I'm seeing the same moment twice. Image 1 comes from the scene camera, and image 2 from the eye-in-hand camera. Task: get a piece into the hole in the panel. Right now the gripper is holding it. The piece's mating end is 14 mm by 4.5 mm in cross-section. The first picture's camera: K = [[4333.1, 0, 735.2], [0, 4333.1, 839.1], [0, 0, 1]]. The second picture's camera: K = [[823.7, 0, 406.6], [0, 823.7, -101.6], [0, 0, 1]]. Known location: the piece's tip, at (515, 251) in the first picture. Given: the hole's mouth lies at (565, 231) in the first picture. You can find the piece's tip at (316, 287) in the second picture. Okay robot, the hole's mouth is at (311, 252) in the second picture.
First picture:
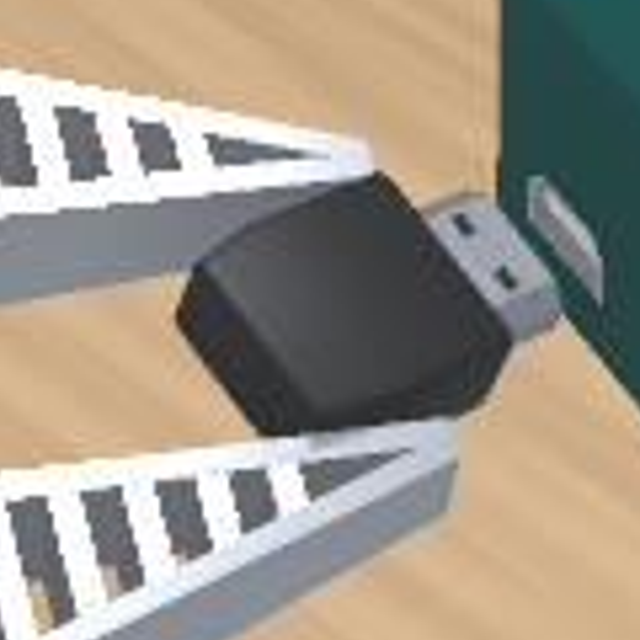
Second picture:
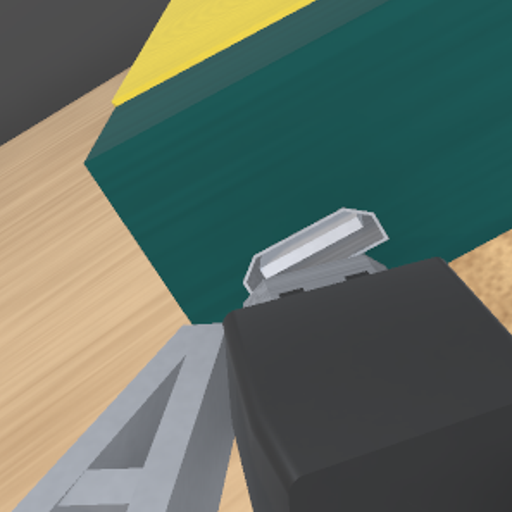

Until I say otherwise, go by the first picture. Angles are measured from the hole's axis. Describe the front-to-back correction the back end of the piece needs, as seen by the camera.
Leaning away from the camera
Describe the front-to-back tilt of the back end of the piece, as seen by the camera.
Leaning toward the camera
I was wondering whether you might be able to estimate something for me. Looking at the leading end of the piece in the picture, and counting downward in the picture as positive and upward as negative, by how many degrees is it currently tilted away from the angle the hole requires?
-8.9°
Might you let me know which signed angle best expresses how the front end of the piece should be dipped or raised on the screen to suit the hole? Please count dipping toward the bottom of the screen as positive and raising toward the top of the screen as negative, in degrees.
+8.9°
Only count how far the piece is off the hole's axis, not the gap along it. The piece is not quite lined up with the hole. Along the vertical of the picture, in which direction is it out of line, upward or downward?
Downward
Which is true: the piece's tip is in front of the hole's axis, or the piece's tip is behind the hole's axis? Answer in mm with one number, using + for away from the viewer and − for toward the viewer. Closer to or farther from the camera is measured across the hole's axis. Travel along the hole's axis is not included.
0
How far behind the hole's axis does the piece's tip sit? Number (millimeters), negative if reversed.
0
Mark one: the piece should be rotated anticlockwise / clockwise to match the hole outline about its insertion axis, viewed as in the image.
anticlockwise
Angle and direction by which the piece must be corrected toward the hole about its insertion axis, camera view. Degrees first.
24.6° counterclockwise
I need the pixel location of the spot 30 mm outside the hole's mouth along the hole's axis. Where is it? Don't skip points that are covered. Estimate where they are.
(235, 305)
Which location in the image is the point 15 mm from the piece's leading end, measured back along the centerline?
(378, 310)
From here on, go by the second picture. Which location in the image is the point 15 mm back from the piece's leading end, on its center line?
(363, 376)
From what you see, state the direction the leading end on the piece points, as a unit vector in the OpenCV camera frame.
[-0.35, -0.02, 0.94]
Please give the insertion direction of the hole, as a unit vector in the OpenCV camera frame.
[-0.11, -0.18, 0.98]
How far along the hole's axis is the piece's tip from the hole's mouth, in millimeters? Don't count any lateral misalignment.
5 mm
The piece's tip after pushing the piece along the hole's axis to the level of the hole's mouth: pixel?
(316, 258)
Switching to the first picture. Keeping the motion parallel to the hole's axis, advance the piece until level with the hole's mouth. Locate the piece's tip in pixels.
(565, 240)
